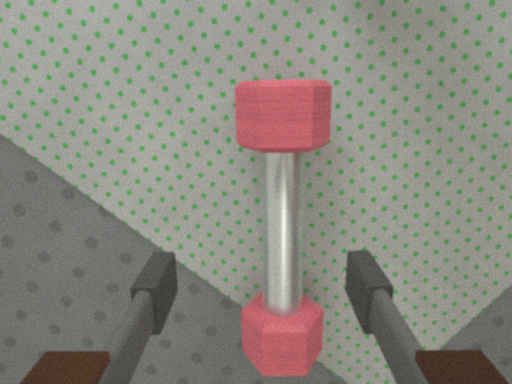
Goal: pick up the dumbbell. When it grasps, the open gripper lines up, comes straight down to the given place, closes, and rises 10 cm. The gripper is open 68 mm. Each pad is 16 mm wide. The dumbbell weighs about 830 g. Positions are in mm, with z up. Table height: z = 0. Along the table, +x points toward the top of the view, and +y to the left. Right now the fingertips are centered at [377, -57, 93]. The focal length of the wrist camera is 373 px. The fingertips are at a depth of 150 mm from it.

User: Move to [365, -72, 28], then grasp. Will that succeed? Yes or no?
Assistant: No

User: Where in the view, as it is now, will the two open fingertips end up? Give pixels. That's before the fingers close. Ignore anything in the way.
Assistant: [227, 238] and [345, 237]

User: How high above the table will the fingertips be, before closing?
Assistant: 28 mm

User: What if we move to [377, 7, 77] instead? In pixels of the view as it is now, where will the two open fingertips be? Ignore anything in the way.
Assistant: [41, 254] and [193, 253]

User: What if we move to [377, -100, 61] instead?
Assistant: [279, 241] and [420, 240]

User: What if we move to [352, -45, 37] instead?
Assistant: [179, 265] and [300, 264]

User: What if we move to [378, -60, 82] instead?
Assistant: [188, 259] and [347, 258]
